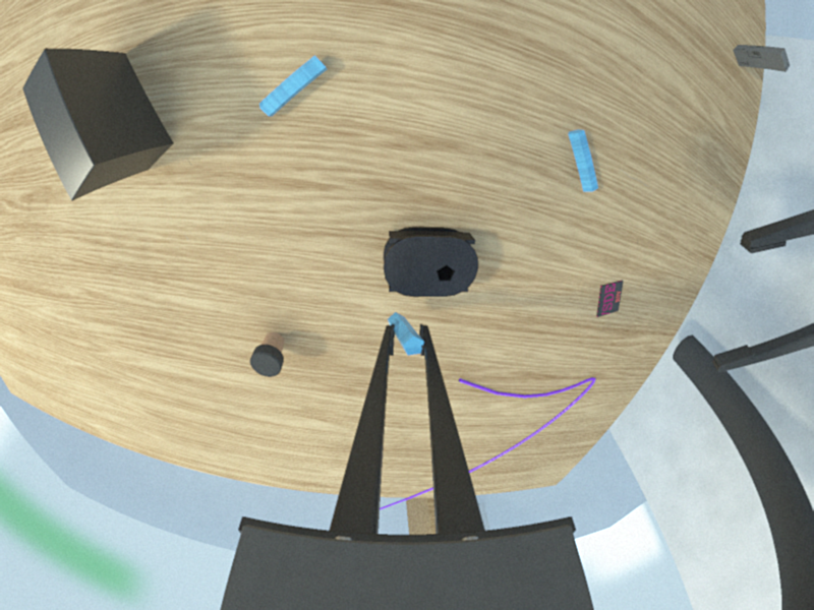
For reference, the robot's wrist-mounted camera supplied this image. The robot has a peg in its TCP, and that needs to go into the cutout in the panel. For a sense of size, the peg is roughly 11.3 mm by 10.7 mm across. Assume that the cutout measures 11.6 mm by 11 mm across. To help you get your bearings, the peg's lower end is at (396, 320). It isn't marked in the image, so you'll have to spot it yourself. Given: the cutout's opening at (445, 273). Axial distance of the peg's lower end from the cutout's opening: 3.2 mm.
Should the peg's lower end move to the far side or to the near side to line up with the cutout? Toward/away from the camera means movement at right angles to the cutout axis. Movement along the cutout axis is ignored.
Near side
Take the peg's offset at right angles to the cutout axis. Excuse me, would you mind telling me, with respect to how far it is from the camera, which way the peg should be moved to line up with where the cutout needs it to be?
Nearer the camera
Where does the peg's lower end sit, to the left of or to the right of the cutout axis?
Left
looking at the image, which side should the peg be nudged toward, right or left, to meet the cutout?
right
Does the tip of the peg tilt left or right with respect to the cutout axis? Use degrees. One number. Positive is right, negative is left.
-13
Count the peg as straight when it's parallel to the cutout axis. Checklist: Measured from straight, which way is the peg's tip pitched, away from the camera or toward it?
The tip is pitched 12° away from the camera.
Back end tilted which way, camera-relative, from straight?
Toward the camera.
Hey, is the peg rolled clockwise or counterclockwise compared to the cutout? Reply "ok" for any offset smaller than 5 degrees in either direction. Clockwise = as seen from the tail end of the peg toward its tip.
ok
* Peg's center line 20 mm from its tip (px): (403, 331)
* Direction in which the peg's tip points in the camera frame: [-0.26, -0.29, 0.92]
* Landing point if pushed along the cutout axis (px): (395, 317)
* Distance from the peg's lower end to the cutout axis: 43 mm
